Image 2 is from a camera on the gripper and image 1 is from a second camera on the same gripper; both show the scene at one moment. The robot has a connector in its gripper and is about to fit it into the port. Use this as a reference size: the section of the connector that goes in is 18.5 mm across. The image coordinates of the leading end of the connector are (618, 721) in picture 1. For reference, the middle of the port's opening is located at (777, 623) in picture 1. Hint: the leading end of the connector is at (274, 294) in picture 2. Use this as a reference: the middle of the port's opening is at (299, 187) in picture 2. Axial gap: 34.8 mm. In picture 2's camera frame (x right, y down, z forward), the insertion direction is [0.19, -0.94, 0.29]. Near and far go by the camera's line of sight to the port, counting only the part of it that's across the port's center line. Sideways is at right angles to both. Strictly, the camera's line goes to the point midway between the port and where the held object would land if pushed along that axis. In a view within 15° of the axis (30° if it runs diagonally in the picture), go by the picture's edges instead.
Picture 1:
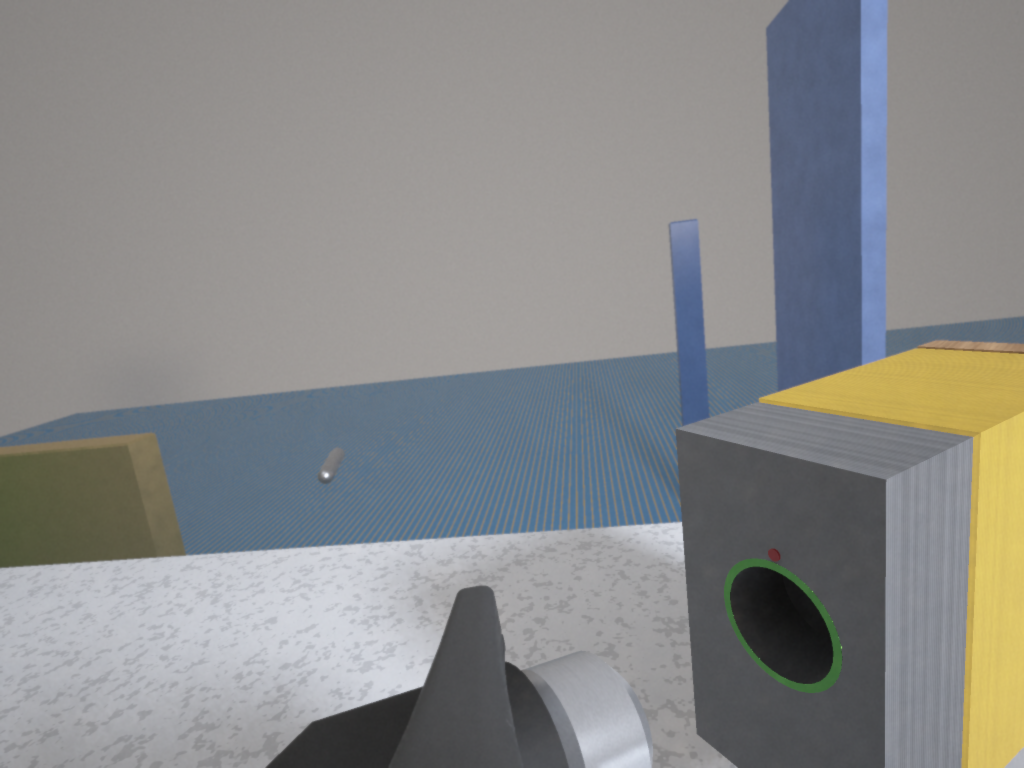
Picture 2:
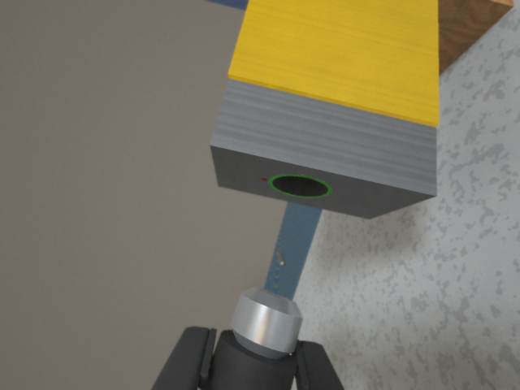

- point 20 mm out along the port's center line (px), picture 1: (687, 678)
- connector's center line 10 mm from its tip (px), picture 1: (552, 748)
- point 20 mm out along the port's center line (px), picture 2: (290, 246)
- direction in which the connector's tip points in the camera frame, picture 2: [0.33, -0.90, 0.28]
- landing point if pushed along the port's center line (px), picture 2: (293, 183)
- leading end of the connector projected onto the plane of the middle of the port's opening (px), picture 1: (791, 616)
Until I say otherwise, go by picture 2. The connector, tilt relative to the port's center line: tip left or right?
right
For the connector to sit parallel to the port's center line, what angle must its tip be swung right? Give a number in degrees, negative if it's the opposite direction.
-8
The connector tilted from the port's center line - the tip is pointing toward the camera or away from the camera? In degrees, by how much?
away, 1 degree
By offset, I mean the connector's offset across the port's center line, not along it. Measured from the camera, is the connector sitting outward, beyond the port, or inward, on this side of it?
Inward
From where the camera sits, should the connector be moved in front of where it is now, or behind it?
behind
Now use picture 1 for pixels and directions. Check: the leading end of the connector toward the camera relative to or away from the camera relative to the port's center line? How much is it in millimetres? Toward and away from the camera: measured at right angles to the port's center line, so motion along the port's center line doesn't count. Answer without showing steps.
toward, 4 mm
